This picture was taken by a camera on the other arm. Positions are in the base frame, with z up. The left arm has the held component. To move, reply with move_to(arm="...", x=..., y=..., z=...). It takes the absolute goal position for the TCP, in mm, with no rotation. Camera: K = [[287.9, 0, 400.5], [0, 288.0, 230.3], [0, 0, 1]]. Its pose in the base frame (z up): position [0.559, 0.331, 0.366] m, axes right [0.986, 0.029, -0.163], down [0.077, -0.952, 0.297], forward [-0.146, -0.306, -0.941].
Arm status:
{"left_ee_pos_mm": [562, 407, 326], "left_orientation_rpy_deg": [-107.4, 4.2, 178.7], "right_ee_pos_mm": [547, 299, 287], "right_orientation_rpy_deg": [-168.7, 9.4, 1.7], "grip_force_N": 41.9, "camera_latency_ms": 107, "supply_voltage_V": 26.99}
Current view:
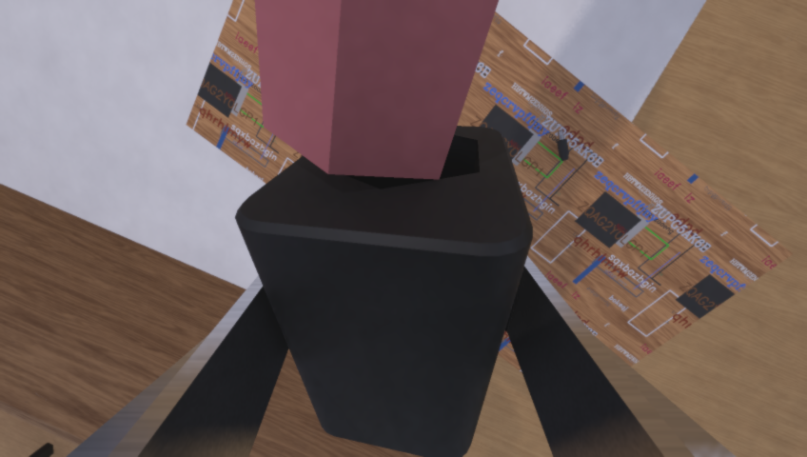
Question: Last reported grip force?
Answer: 41.9 N
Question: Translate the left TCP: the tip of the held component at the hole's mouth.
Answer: move_to(arm="left", x=569, y=404, z=320)
